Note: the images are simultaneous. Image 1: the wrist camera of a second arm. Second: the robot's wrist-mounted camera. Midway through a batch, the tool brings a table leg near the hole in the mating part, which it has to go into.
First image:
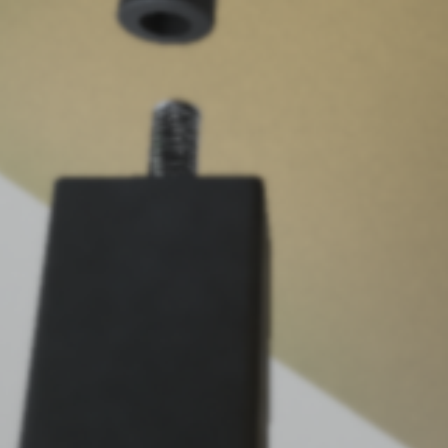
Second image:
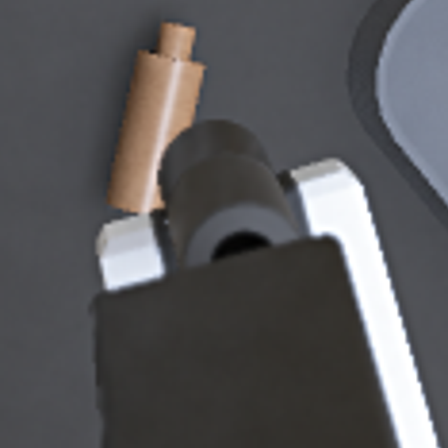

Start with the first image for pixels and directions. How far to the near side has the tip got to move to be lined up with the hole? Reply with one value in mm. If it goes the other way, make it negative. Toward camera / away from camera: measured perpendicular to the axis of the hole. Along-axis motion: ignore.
0.4
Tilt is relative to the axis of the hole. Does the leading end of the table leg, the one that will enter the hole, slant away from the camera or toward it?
away
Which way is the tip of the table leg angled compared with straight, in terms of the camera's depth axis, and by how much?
Away from the camera, 6°
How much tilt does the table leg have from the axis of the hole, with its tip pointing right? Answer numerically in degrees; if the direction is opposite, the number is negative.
-2
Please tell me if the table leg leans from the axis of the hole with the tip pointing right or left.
left
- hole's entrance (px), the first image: (165, 24)
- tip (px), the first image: (177, 110)
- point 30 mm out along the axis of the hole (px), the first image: (136, 264)
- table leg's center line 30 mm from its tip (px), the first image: (159, 364)
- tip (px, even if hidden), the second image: (229, 302)
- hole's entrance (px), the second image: (244, 263)
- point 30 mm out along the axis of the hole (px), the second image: (284, 380)
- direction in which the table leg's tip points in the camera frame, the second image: [-0.03, -0.53, 0.85]
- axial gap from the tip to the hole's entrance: 11.1 mm
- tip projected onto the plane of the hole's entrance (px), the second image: (216, 262)
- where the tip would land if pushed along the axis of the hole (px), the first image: (186, 28)
